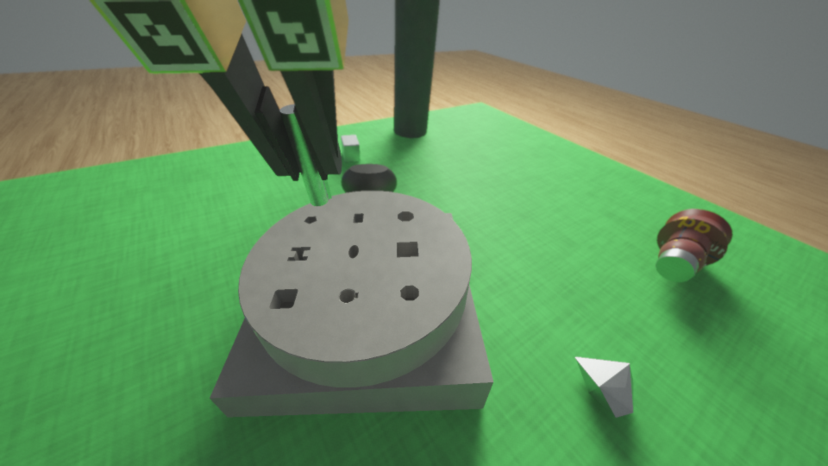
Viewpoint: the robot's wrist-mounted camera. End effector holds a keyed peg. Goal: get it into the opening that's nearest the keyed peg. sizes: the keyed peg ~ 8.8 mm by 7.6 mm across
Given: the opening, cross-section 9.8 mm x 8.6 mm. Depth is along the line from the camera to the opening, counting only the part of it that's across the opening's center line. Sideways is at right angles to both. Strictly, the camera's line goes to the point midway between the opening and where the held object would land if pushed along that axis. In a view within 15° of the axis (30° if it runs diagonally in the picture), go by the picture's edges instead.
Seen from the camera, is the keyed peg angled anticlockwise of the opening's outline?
Yes
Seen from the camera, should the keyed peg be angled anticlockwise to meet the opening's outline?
No
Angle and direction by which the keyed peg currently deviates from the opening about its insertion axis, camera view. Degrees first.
24° counterclockwise
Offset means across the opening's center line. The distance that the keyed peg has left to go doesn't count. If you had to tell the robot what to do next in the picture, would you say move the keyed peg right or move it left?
I'd say move it right.
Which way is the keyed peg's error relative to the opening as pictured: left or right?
Left
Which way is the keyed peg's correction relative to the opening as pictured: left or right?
Right
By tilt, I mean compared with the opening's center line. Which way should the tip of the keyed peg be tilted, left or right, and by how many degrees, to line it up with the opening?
Left, 2 degrees
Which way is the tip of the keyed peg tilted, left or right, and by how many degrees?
Right, 2 degrees
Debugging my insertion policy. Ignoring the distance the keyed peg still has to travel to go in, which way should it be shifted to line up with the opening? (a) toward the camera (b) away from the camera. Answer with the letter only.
a
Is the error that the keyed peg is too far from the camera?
Yes
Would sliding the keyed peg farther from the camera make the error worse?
Yes
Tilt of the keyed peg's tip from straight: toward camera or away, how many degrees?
Away, 4°
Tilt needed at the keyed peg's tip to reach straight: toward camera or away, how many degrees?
Toward, 4°
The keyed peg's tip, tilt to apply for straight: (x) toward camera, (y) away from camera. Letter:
x
